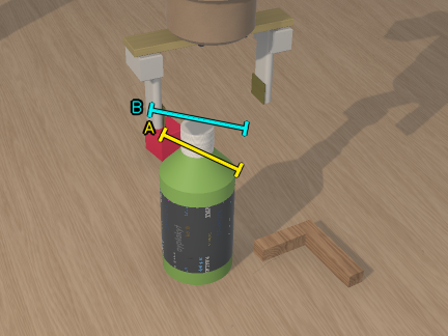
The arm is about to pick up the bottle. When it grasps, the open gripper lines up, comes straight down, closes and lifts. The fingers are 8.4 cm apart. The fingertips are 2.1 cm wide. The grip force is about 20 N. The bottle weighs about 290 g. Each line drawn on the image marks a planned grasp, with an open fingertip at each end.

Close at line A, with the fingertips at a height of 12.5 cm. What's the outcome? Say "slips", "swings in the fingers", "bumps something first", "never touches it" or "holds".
holds
